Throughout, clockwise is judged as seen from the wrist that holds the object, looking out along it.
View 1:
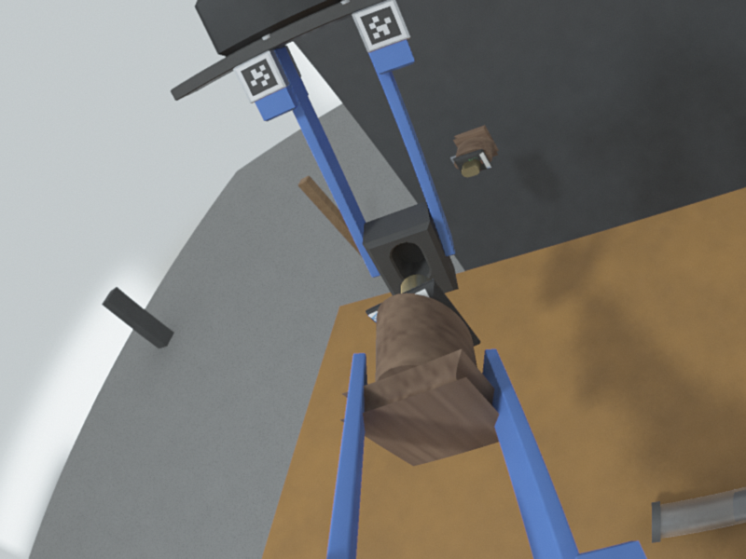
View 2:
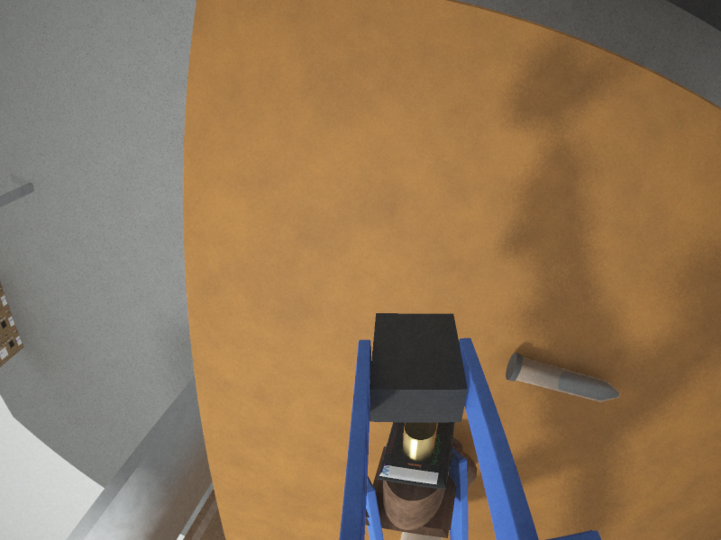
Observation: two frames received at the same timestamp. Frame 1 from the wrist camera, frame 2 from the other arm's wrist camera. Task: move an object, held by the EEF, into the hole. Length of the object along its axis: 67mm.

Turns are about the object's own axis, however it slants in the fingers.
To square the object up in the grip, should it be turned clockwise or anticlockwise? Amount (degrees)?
32° clockwise
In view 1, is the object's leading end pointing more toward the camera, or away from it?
away
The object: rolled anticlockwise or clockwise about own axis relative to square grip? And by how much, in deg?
32° anticlockwise
